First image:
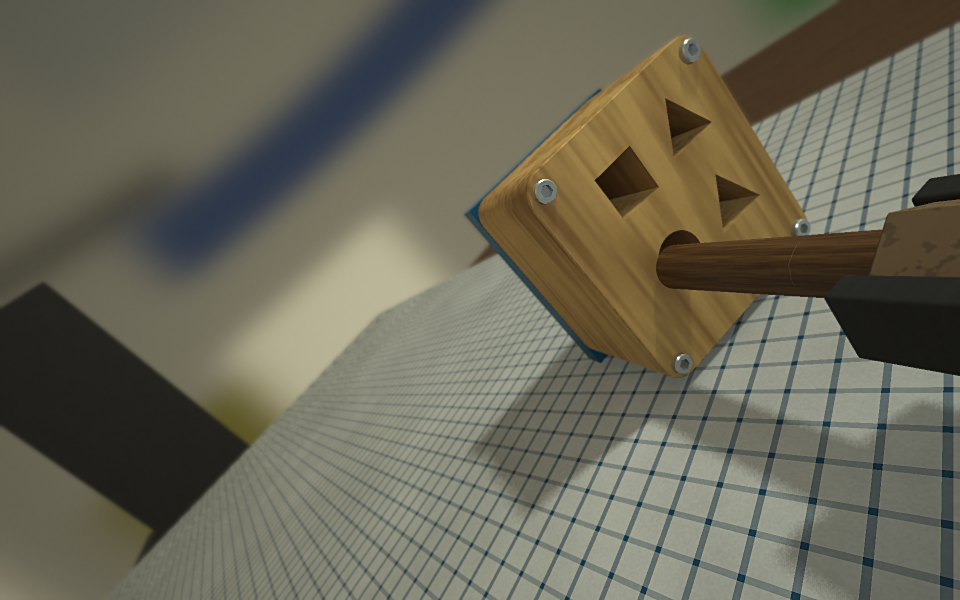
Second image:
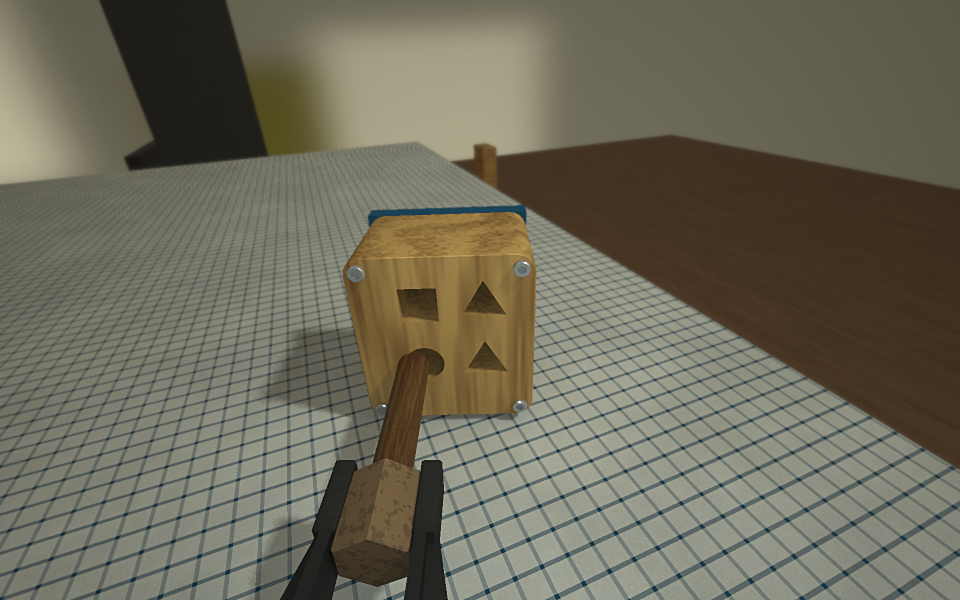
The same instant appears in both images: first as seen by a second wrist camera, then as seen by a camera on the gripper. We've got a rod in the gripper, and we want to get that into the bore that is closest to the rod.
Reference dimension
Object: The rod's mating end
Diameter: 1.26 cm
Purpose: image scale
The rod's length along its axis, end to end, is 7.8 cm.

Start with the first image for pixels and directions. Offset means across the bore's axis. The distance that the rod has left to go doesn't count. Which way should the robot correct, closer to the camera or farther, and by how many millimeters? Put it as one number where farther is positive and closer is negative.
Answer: +3.5 mm

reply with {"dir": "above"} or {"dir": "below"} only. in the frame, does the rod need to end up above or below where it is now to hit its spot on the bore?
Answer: {"dir": "above"}
